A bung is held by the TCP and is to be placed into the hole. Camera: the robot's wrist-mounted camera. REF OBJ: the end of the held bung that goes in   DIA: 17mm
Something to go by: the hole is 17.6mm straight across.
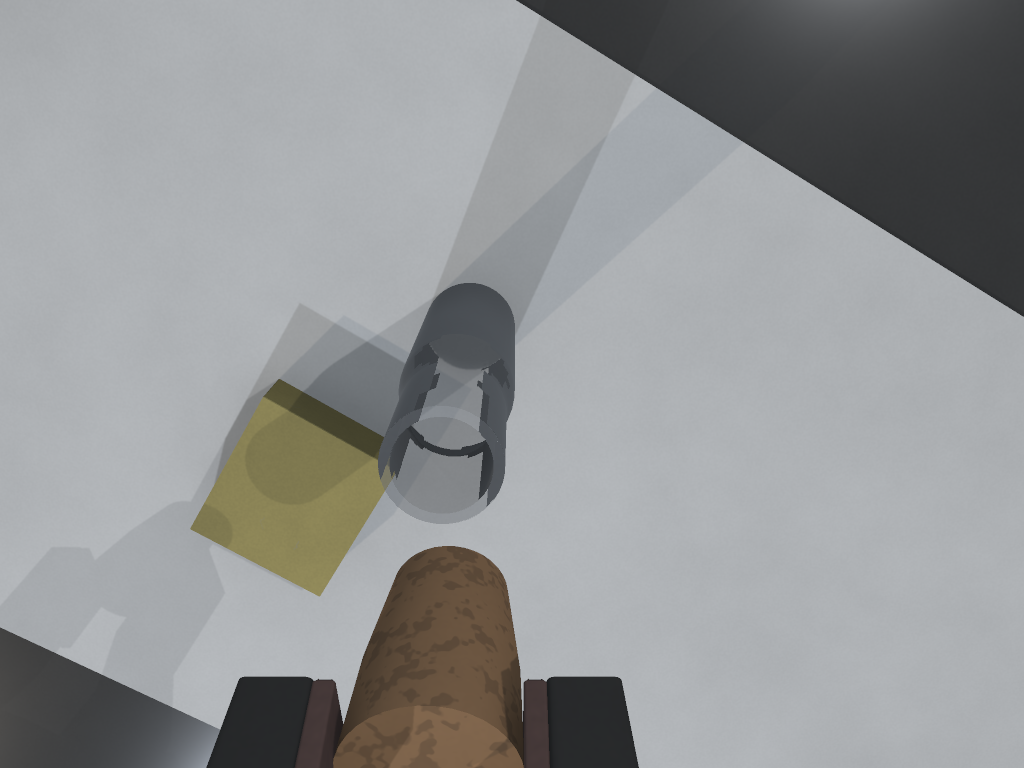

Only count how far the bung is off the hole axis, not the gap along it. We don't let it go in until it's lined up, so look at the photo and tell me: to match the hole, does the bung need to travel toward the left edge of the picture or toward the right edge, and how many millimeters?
Toward the left edge, 4 mm
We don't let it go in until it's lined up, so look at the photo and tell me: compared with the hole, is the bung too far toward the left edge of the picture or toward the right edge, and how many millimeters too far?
Toward the right edge, 4 mm
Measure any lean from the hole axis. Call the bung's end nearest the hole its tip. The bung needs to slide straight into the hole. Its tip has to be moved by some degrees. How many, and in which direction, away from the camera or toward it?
8 degrees, away from the camera.
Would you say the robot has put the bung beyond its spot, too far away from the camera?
No
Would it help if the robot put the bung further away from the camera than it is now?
Yes
